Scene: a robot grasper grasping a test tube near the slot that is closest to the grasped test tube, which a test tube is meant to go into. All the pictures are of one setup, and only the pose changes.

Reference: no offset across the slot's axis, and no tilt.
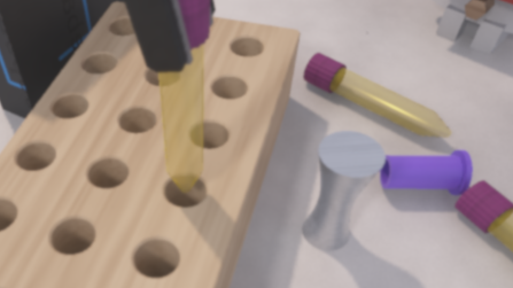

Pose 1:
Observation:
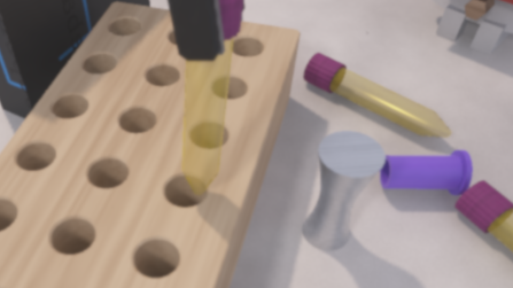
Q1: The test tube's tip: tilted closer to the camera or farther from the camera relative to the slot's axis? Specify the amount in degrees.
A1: closer, 4 degrees

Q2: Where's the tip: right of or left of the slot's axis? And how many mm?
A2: right, 4.1 mm

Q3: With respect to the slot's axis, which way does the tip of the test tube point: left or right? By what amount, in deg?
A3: left, 3 degrees
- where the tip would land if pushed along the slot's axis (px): (198,192)
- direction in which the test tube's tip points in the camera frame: [-0.03, 0.65, 0.76]

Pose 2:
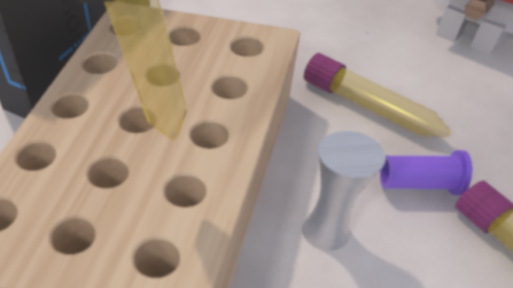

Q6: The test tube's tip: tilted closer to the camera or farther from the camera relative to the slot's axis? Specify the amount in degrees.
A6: farther, 7 degrees

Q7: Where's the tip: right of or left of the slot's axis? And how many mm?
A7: left, 2.8 mm

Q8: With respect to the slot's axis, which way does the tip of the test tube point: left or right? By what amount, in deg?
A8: right, 9 degrees
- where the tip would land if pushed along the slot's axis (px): (176,187)
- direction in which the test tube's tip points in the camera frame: [0.18, 0.48, 0.86]

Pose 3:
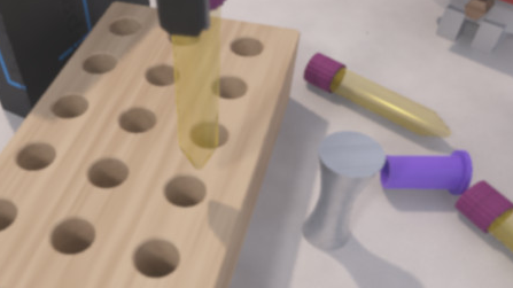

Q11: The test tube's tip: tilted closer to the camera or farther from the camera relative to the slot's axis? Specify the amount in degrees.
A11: farther, 2 degrees

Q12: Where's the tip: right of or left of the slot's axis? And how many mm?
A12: right, 4.3 mm

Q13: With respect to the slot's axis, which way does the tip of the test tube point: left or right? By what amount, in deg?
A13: right, 1 degree
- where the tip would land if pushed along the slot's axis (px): (198,187)
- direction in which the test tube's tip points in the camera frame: [0.04, 0.57, 0.82]
